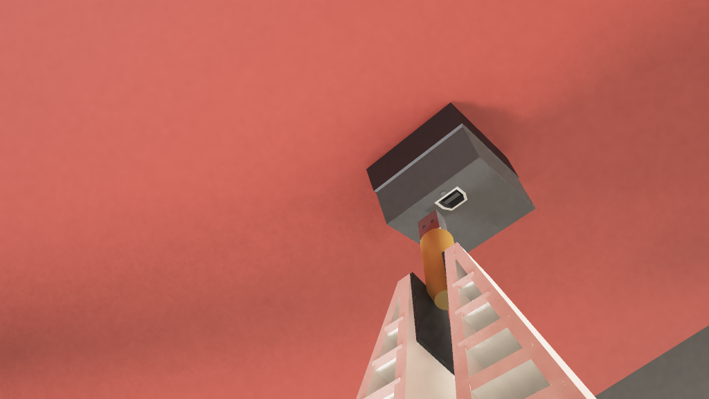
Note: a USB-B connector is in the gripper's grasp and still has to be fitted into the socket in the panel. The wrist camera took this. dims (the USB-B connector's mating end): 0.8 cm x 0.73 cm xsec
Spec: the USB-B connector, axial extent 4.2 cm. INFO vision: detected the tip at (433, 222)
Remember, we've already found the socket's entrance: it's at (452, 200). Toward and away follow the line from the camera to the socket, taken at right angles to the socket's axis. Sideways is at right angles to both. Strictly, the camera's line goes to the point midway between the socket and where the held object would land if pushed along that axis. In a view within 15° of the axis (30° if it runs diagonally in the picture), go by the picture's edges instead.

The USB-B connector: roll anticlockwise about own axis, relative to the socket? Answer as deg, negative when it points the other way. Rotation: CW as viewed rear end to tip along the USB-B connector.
-1
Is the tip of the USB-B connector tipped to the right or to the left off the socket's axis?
Right
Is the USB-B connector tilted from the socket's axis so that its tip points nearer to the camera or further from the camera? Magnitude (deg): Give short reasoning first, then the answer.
If it were straight, the USB-B connector would be seen about 54° from end-on
It's seen about 32° from end-on
Its rear end leans 54 - 32 = 22° nearer to the camera, so its tip points further from the camera
So: Further, 22°
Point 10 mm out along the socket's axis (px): (462, 220)
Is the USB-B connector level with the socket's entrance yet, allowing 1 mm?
No
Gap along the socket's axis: 7.0 mm
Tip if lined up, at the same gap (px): (459, 214)
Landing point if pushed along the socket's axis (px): (426, 207)
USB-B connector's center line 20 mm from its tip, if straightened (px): (452, 268)
